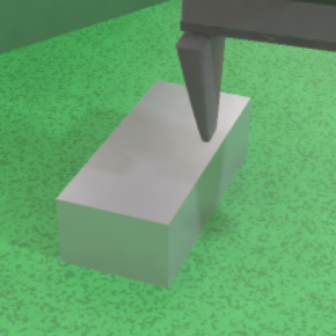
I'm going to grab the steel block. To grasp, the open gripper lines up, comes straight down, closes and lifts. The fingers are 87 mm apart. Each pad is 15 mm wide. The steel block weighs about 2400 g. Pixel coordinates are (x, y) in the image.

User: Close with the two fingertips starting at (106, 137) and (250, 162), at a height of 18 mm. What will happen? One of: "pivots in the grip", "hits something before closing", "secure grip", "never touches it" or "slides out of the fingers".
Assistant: pivots in the grip
